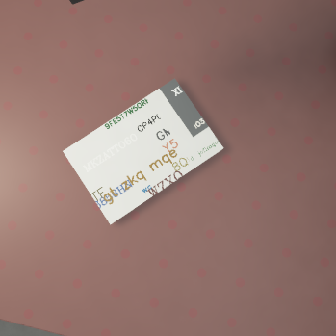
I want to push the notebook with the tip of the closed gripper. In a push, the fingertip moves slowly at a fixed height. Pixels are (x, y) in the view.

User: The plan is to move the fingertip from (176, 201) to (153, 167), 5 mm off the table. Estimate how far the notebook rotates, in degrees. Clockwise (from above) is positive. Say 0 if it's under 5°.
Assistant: 0
